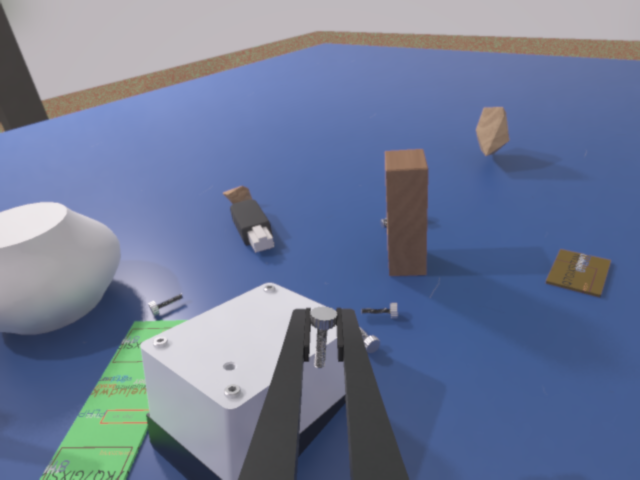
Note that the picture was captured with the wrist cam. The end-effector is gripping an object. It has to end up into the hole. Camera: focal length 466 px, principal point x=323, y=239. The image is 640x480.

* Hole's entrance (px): x=230, y=366
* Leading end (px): x=319, y=365
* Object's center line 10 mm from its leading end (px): x=322, y=334
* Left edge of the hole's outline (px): x=224, y=366
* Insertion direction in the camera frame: [-0.03, 0.93, 0.38]
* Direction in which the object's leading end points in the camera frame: [-0.07, 0.93, 0.37]
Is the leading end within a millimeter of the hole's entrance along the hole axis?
No
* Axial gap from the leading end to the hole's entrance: 0.012 m
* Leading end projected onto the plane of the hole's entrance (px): x=318, y=398
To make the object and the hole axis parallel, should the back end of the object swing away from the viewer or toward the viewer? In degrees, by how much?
0°
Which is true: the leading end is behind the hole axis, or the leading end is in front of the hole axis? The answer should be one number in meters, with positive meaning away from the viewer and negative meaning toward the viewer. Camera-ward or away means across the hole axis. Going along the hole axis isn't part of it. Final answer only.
-0.017
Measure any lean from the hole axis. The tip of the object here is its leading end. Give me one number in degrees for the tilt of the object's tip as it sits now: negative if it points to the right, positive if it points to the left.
+2°
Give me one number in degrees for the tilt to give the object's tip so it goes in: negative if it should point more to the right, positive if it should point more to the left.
-2°
